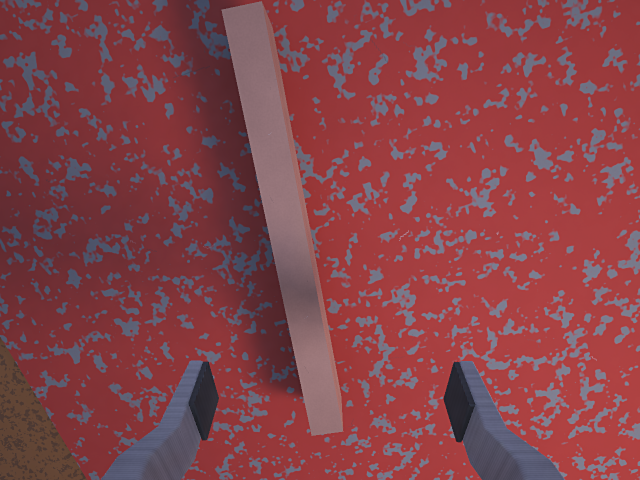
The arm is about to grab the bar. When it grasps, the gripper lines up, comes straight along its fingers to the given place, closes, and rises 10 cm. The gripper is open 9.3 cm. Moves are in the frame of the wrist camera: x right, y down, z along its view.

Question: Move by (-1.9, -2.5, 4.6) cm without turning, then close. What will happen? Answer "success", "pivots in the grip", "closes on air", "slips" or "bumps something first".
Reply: success
